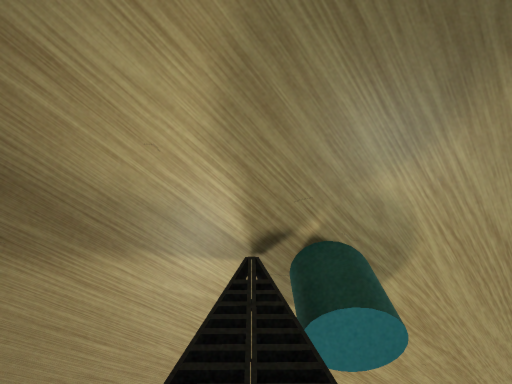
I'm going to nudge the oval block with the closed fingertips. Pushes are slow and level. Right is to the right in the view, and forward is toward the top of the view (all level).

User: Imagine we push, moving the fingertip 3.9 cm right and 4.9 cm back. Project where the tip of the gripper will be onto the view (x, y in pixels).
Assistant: [308, 309]

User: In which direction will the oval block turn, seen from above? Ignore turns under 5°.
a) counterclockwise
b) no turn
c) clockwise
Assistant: a

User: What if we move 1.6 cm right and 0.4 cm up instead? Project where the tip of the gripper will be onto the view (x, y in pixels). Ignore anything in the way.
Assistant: [280, 270]

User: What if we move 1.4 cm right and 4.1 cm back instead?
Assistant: [273, 304]

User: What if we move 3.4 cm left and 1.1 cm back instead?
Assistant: [195, 277]

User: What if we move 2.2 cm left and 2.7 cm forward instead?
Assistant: [207, 230]
